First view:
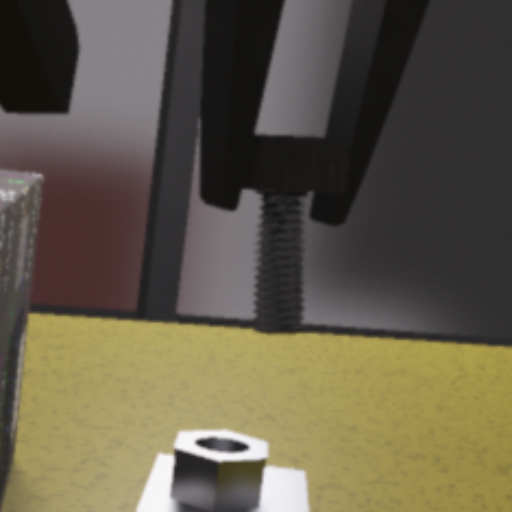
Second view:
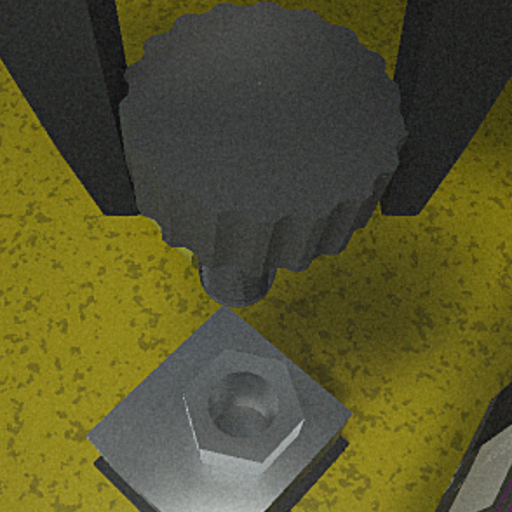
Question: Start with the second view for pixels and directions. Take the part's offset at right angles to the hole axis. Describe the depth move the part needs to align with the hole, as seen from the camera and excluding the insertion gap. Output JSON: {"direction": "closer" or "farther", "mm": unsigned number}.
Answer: {"direction": "closer", "mm": 12}
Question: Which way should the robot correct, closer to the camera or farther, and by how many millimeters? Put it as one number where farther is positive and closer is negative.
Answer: -12 mm
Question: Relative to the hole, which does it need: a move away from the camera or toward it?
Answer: toward
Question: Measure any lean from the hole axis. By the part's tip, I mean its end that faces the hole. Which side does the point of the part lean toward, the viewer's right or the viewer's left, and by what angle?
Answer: The viewer's left, 4°
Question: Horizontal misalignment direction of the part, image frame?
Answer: left
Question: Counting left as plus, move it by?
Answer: -2 mm
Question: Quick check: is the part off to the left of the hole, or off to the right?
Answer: It's off to the left.
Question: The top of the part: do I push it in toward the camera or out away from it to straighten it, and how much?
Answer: Out away from the camera, 5 degrees
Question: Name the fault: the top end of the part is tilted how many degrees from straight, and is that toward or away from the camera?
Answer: 5 degrees toward the camera
